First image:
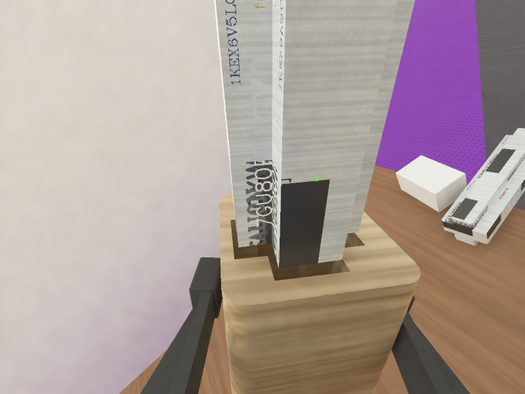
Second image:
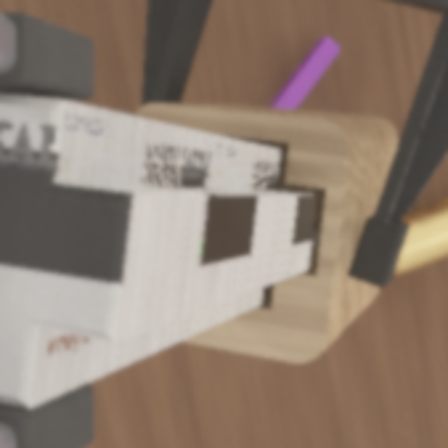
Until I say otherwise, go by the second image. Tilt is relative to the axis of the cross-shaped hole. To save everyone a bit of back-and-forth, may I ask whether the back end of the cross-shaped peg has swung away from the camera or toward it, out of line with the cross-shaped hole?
Toward

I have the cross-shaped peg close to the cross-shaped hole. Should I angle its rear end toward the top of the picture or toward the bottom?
Bottom

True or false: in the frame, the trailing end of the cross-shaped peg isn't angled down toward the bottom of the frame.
True

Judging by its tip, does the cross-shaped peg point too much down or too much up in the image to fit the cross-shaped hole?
down

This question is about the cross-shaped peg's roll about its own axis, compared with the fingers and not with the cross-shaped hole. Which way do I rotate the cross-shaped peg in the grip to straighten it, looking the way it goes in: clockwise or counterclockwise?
counterclockwise

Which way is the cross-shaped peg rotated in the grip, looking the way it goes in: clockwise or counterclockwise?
clockwise

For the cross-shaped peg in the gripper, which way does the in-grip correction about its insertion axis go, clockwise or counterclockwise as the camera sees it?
counterclockwise
